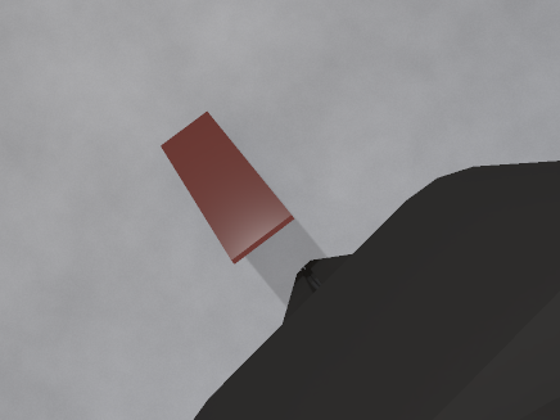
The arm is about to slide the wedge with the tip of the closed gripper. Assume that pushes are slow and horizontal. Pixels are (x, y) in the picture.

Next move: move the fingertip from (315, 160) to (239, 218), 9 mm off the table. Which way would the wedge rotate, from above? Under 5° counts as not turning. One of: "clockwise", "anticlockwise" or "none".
clockwise
